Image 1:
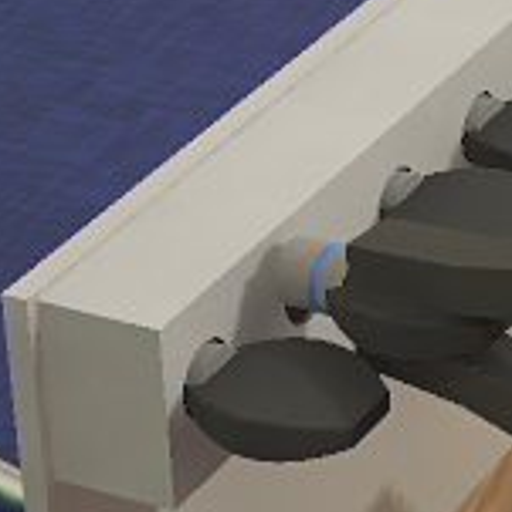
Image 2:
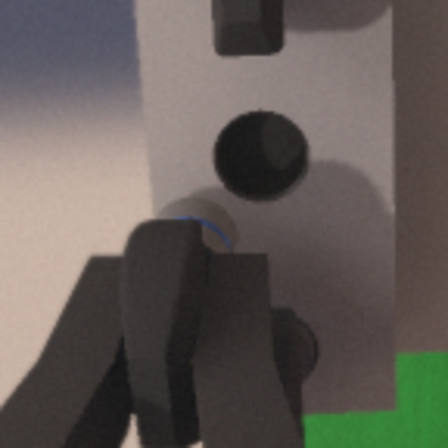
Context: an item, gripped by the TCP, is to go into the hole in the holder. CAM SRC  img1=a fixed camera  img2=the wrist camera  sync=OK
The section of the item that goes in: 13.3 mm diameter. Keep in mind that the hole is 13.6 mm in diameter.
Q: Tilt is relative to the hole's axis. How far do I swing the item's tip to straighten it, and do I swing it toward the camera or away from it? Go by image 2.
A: 5°, away from the camera
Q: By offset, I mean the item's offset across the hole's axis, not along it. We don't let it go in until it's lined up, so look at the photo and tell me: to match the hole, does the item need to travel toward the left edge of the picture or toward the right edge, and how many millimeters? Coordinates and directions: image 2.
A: Toward the right edge, 8.1 mm
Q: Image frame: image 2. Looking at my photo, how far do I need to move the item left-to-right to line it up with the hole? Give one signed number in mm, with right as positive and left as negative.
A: +8.1 mm
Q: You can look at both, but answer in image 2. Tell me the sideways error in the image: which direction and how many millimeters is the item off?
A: Left, 8.1 mm
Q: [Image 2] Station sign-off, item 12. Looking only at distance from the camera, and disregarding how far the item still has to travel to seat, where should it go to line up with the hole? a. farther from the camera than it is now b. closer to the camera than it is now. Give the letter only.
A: b
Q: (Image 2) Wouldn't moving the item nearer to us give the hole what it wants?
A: Yes
